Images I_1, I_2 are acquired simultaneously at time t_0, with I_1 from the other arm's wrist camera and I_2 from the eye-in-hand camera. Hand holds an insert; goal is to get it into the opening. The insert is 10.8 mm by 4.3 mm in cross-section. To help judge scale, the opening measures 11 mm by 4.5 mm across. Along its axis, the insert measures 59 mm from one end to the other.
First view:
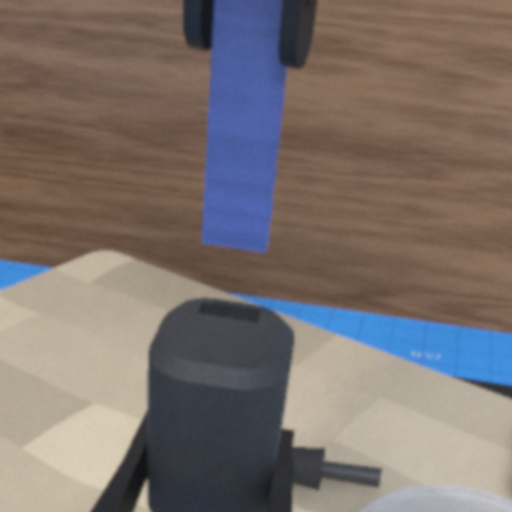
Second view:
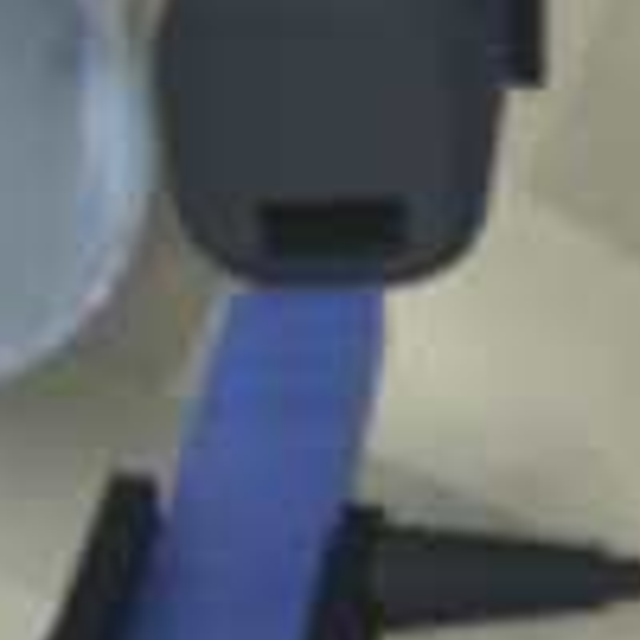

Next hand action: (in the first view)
It's lined up and straight, so push it straight in.
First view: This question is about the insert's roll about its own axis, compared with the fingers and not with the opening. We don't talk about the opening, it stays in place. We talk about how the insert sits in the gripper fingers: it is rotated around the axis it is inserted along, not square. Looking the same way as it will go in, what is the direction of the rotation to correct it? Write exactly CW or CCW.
CW
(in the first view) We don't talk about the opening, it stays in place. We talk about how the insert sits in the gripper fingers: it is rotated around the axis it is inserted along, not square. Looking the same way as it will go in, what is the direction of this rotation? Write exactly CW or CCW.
CCW
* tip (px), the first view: (235, 242)
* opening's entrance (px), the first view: (229, 312)
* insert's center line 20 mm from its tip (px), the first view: (245, 119)
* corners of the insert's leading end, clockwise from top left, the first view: (206, 232), (268, 242), (265, 252), (201, 242)
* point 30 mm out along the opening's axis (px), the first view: (243, 141)
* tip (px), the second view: (309, 314)
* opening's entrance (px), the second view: (332, 227)
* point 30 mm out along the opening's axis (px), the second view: (277, 440)
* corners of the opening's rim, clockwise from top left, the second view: (256, 203), (403, 197), (408, 252), (263, 257)
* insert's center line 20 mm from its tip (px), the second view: (270, 467)
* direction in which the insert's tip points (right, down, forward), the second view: [0.10, -0.61, 0.79]
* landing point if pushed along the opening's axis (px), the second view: (332, 227)
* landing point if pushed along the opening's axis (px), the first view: (229, 312)
